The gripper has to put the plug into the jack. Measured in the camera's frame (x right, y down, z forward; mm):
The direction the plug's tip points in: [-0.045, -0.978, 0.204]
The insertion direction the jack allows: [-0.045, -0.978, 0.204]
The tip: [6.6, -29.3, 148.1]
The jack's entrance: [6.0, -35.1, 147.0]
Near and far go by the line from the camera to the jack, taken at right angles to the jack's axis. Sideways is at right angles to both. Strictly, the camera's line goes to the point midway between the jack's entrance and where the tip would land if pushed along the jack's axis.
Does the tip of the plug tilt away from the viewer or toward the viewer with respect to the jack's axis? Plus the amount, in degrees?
0°
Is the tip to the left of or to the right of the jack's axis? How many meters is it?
0.0003 m right
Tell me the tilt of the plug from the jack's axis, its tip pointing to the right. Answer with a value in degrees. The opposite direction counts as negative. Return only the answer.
0
